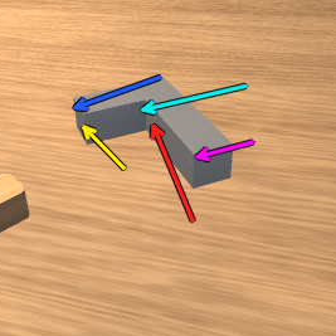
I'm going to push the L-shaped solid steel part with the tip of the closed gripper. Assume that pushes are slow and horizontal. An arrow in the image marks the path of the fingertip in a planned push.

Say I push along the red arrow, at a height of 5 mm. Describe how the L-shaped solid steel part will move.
It slides, and turns counterclockwise by about 30° (seen from above).
